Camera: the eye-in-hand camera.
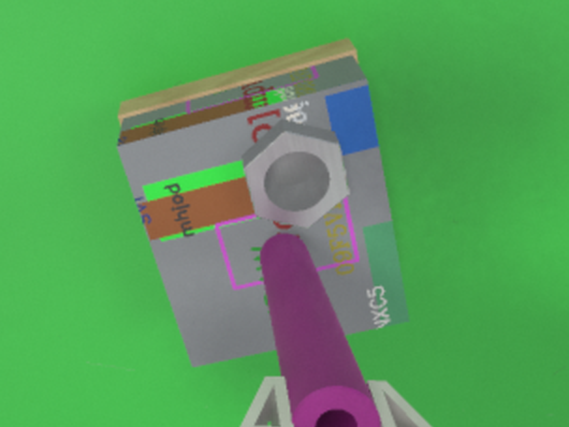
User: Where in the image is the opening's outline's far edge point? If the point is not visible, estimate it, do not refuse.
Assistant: [303, 210]

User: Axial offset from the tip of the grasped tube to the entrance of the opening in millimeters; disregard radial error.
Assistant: 2.2 mm

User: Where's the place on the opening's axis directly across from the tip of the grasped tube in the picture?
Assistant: [297, 184]

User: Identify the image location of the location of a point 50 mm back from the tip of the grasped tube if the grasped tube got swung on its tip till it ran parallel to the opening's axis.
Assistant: [301, 348]

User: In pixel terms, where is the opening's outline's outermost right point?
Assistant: [329, 174]

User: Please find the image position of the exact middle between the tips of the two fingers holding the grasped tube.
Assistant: [323, 395]

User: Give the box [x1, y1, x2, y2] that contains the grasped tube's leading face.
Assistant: [259, 233, 308, 279]

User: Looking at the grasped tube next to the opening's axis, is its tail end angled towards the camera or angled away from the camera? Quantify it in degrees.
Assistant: towards, 15.0°

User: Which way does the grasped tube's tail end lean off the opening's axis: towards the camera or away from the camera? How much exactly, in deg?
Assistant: towards, 15.0°

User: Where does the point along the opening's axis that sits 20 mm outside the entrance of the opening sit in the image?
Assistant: [304, 210]

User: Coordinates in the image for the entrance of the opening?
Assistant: [296, 182]

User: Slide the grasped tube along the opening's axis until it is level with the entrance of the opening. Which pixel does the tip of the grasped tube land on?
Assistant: [283, 253]

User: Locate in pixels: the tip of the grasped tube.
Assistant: [284, 256]

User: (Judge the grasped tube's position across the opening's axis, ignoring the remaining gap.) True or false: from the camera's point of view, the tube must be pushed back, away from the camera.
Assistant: False

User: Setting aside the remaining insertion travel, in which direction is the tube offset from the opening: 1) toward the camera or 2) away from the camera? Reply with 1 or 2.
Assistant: 2

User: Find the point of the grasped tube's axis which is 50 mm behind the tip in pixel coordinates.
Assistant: [298, 304]
